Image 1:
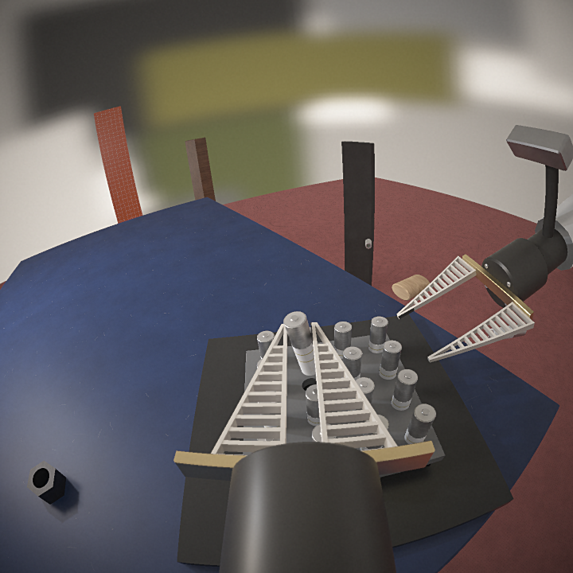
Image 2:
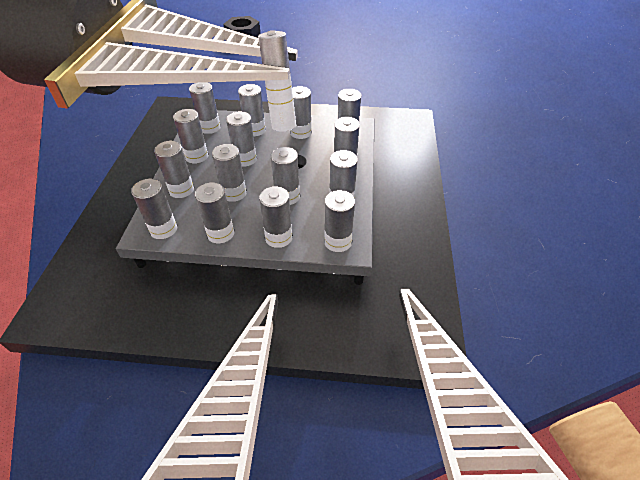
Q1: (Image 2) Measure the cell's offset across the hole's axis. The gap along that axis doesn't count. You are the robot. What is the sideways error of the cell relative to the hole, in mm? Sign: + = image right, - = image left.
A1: -4.9 mm
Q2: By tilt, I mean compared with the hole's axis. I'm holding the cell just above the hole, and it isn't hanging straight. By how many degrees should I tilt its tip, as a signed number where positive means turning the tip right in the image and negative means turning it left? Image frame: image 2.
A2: -3°
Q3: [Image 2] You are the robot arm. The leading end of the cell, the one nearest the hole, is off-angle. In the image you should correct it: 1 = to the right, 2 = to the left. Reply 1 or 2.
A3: 2
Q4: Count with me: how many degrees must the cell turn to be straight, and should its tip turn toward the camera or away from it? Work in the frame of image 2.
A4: 11 degrees, away from the camera.
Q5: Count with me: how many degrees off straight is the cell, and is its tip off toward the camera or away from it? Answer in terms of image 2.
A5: 11 degrees, toward the camera.
